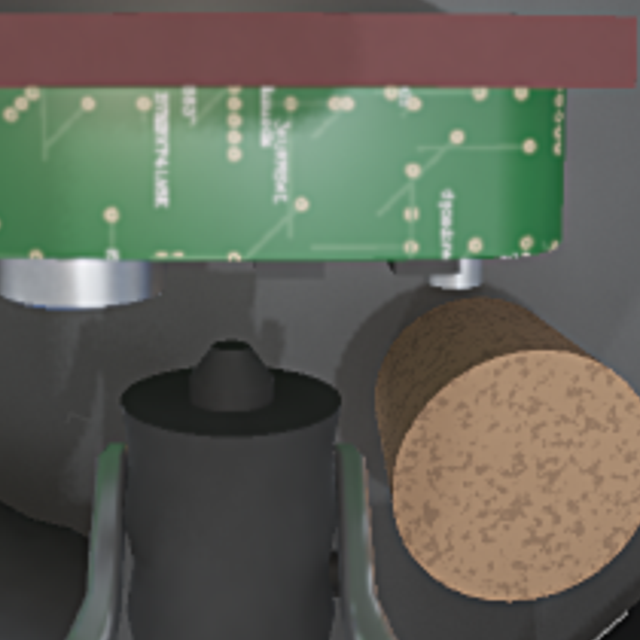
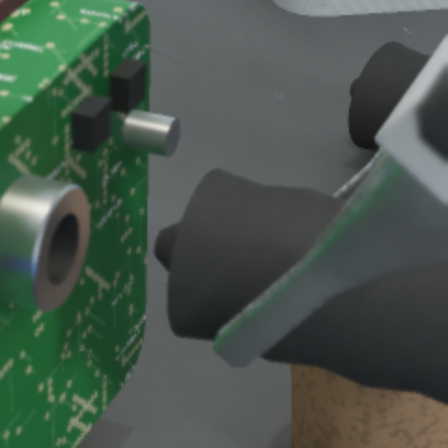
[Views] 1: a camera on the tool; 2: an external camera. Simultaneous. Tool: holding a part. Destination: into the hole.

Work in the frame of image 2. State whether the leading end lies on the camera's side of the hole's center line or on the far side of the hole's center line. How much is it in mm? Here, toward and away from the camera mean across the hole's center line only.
far side, 14.5 mm
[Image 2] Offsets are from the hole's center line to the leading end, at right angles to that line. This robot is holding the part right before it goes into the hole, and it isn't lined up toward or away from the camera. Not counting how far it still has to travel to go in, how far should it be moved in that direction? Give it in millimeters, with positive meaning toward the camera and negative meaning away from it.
+14.5 mm
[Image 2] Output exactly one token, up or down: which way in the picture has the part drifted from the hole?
up
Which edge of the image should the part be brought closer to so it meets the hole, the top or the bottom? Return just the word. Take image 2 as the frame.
bottom
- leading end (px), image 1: x=231, y=345
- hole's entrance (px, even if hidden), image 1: x=81, y=289
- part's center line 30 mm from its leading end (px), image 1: x=231, y=610
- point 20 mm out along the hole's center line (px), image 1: x=87, y=485
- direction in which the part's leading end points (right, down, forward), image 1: [0.00, -1.00, -0.08]
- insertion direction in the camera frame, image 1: [0.00, -1.00, -0.08]
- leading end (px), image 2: x=159, y=243
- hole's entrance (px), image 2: x=63, y=249
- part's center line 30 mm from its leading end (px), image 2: x=393, y=299
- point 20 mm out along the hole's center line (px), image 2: x=217, y=288
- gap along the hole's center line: 6.9 mm
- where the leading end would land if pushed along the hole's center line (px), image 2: x=110, y=231
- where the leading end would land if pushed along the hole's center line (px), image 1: x=231, y=278
